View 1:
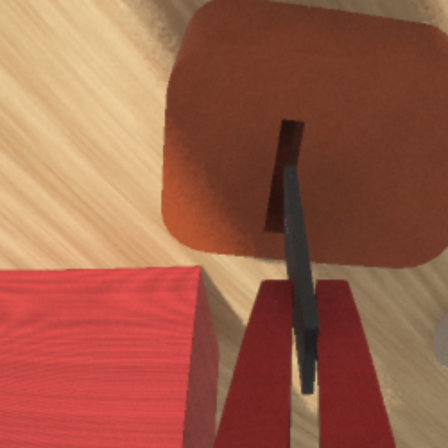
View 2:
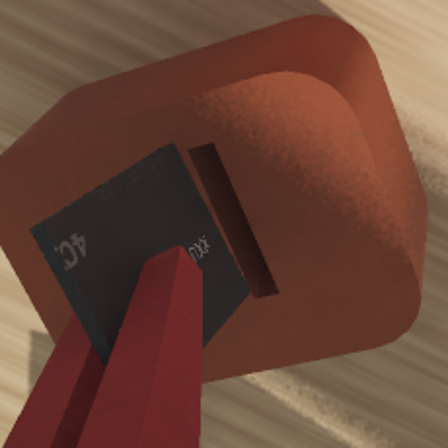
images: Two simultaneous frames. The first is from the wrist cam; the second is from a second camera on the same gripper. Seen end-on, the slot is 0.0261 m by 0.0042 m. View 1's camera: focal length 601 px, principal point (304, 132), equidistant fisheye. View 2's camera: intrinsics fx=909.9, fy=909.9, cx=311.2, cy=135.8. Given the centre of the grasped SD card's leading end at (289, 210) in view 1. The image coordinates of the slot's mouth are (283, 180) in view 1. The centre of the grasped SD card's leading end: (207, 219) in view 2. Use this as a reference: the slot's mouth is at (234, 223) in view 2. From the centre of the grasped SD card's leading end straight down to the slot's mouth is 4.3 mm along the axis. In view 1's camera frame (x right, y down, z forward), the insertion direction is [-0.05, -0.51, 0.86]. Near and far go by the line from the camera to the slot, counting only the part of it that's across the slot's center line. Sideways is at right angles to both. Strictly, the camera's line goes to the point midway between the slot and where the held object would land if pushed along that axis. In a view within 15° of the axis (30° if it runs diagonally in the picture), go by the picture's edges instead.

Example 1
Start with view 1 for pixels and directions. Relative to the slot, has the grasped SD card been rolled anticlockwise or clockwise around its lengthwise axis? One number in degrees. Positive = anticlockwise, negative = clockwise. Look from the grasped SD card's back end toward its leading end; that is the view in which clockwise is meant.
9

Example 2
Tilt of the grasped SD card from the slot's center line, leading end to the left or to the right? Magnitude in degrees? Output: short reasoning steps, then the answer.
Leading end at (289, 210)
30 mm back along its center line: (308, 354)
If it were straight, that would be at (296, 334)
The difference has a component of 11.0 px to the right
At about 6.59 px/mm, that's 11.0 / 6.59 = 1.7 mm
Its back end leans asin(1.7 / 30) = 3° that way, so its leading end points to the left
Final answer: left, 3 deg

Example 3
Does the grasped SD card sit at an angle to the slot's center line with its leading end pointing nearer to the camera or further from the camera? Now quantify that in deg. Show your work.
If it were straight, the grasped SD card would be seen about 38° from end-on
It's seen about 50° from end-on
Its back end leans 50 - 38 = 12° further from the camera, so its leading end points nearer to the camera
Final answer: nearer, 12 deg

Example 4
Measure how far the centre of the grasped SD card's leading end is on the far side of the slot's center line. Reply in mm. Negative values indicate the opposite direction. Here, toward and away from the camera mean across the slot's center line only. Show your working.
View 1: leading end at (289, 210), slot at (283, 180)
View 2: leading end at (207, 219), slot at (234, 223)
Let g be the gap along the axis, d the offset away from view 1's camera, and s the offset to the right in view 1
s ≈ 0.9 mm
In view 1 it looks 5.7 mm out along the axis: 0.58 g + 0.82 d - 0.01 s = 5.7
In view 2 it looks 1.1 mm out along the axis: 0.55 g - 0.49 d + 0.68 s = 1.1
Solving: g = 4.3 mm, d = 3.9 mm
Final answer: 3.9
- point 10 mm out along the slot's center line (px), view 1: (284, 212)
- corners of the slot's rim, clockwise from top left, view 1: (281, 119), (305, 121), (284, 233), (263, 231)
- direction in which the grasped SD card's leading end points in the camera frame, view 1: [-0.11, -0.67, 0.74]
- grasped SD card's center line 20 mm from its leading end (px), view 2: (140, 277)
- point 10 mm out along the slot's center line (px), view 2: (217, 260)
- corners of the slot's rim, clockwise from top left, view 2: (187, 149), (213, 142), (279, 293), (254, 299)
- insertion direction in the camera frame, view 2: [0.16, -0.41, 0.90]
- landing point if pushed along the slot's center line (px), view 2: (214, 204)
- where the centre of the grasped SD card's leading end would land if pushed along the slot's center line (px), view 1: (288, 196)

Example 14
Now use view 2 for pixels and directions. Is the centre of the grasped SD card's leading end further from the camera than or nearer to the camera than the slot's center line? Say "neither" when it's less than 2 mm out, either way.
neither

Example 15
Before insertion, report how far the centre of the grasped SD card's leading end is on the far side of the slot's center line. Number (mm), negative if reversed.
-1.5
